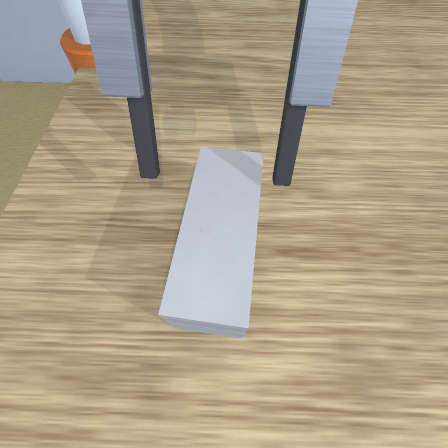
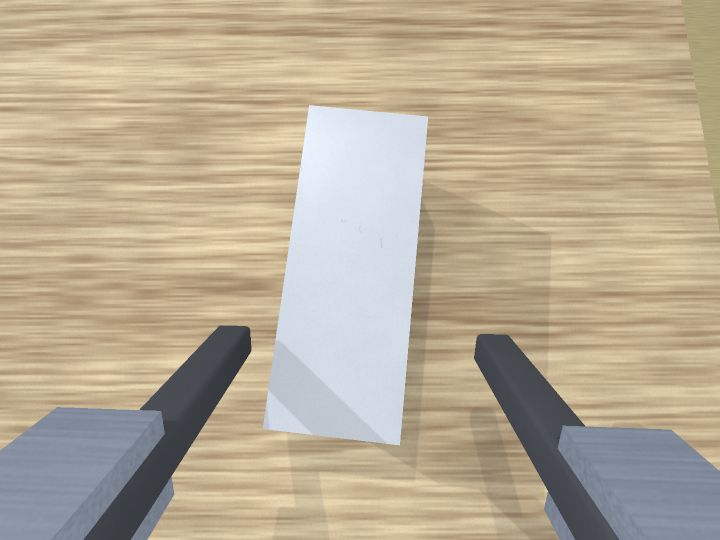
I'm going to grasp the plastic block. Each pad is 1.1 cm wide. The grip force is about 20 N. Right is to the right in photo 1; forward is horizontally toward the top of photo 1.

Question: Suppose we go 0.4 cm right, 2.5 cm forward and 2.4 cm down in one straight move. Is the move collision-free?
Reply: Yes.
